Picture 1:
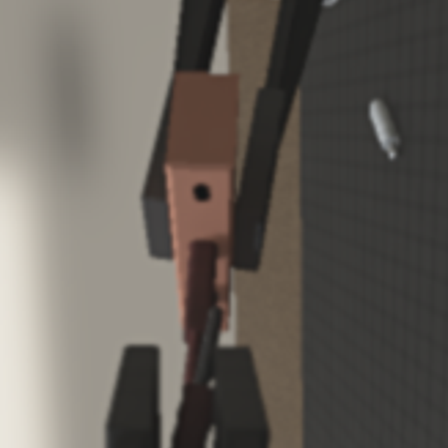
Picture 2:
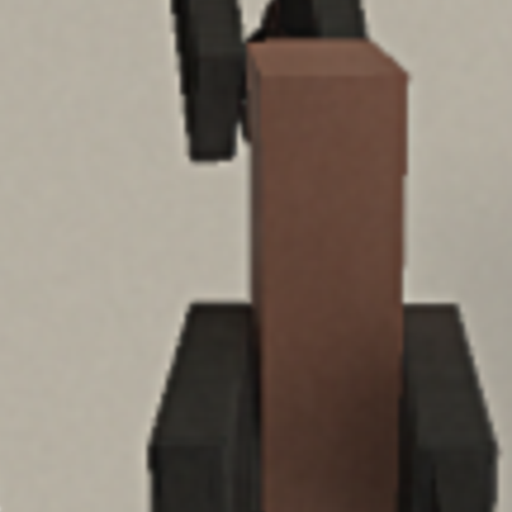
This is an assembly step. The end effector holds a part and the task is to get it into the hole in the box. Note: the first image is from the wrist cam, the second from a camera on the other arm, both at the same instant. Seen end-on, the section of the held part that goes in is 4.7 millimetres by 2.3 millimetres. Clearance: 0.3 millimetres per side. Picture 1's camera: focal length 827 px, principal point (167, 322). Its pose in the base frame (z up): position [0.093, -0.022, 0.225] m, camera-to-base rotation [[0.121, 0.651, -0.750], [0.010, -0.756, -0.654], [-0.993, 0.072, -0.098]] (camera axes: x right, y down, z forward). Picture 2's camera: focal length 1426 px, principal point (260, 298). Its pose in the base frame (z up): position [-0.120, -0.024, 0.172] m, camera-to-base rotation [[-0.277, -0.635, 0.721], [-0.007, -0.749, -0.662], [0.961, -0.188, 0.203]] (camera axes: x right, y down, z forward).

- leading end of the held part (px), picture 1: (217, 313)
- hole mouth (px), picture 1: (201, 192)
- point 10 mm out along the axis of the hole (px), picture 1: (197, 245)
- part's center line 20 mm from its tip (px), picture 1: (192, 429)
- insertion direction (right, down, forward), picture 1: [0.08, -0.90, 0.43]
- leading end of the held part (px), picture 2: (251, 124)
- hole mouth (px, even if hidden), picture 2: (306, 119)
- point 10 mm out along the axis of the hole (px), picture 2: (296, 99)
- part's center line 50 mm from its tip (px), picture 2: (277, 29)
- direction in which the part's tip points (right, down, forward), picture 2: [-0.06, 0.37, -0.93]
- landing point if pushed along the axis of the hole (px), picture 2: (264, 167)
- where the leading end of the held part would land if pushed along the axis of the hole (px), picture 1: (224, 207)
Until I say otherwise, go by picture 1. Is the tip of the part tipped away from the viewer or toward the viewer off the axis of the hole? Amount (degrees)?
away, 3°
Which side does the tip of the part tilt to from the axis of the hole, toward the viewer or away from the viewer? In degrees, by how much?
away, 3°
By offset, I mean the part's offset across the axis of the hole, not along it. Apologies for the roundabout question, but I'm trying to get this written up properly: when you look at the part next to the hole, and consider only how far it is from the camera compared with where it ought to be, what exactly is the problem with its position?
It's too far from the camera
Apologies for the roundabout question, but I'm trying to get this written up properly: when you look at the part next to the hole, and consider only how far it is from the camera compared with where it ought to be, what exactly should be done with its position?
Move it closer to the camera
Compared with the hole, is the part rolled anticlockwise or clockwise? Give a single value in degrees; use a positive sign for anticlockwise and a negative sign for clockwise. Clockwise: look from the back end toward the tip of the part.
-2
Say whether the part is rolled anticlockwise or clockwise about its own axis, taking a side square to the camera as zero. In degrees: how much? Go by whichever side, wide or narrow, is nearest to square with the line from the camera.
Hard to tell from this view: probably between 6° clockwise and 33° anticlockwise. I'd look again from closer, or from another side.
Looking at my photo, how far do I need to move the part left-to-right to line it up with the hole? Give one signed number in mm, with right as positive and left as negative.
-4 mm
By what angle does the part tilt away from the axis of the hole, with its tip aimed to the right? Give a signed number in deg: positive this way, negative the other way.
7
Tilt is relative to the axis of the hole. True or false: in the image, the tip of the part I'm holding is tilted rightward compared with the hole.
True
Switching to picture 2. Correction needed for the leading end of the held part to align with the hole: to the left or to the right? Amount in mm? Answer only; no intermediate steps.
right, 4 mm
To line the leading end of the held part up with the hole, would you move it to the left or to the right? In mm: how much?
right, 4 mm
